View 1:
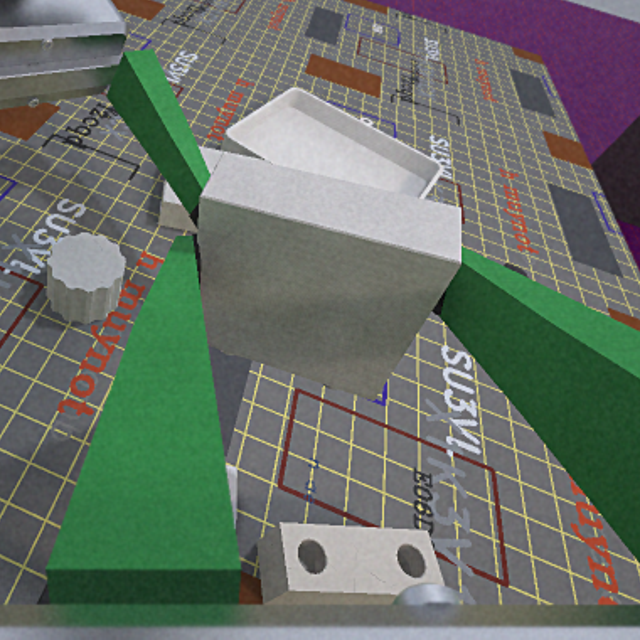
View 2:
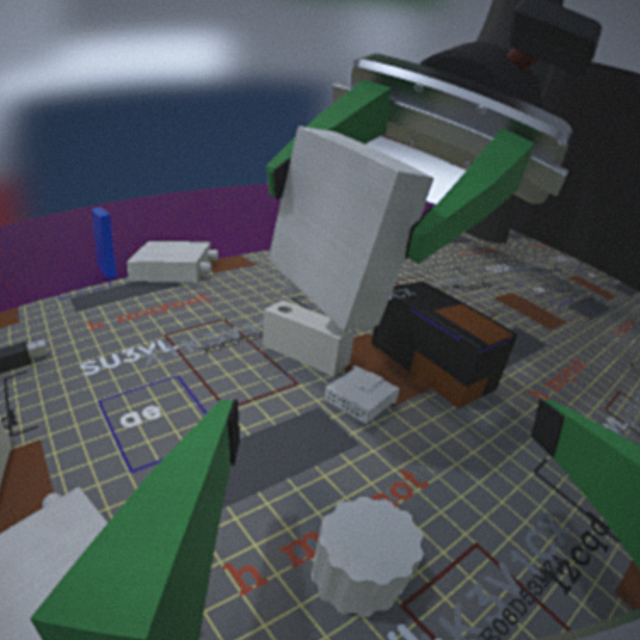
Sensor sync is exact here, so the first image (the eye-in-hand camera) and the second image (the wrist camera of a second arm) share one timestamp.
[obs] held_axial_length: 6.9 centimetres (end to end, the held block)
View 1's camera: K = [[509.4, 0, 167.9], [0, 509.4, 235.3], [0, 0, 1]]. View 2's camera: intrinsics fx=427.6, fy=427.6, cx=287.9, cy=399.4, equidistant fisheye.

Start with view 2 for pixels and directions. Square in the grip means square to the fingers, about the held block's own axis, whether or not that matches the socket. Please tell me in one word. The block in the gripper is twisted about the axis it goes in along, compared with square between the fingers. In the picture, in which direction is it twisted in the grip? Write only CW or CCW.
CW
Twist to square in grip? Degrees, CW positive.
-21°
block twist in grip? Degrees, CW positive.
+21°
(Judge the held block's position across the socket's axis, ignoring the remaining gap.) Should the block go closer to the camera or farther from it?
Farther
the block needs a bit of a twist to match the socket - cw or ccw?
ccw
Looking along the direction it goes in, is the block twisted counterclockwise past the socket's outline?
No.
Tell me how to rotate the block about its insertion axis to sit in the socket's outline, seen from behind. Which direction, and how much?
Counterclockwise, 21 degrees
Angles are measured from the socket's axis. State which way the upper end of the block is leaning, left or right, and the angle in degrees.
Right, 9 degrees
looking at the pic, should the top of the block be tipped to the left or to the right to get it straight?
left
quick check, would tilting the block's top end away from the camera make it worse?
no
